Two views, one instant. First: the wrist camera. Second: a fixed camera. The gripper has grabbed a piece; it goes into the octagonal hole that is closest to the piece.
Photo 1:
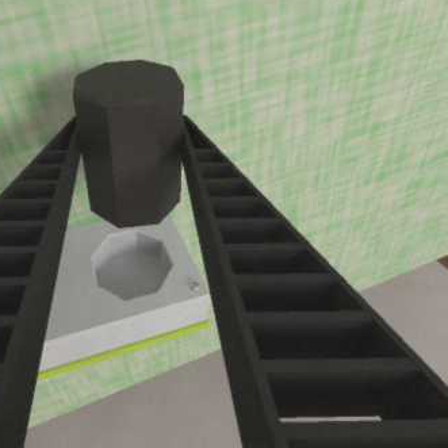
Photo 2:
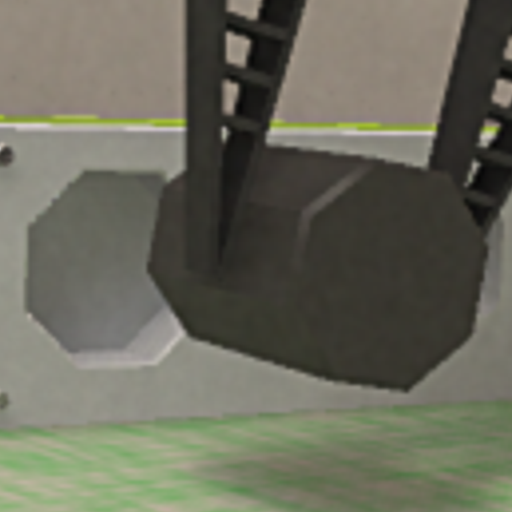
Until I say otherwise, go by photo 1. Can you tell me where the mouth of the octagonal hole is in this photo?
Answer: (131, 261)
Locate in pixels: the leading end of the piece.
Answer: (134, 195)
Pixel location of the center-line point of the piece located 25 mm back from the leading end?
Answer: (131, 146)
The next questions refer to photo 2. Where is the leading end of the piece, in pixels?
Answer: (240, 244)
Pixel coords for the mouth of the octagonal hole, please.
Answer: (120, 268)
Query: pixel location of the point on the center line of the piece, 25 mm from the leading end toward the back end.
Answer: (308, 258)
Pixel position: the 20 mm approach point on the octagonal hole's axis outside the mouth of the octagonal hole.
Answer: (159, 279)
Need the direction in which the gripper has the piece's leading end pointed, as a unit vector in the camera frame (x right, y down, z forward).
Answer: [-0.53, -0.11, 0.84]
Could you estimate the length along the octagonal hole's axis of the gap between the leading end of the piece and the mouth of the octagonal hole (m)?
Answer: 0.0549
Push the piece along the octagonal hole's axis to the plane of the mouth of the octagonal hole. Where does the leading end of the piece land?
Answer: (122, 217)
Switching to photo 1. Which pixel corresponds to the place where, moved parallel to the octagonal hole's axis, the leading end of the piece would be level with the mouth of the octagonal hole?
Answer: (136, 277)
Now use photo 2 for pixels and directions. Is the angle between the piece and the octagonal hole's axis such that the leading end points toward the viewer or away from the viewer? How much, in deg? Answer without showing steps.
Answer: 1° toward
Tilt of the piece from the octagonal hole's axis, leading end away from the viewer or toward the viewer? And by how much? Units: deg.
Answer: 1° toward
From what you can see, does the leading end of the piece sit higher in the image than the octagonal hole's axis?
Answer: yes
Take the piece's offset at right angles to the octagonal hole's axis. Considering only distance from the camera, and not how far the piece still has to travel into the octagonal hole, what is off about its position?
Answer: It is too close to the camera
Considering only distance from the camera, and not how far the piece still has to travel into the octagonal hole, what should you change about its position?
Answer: Move it farther from the camera
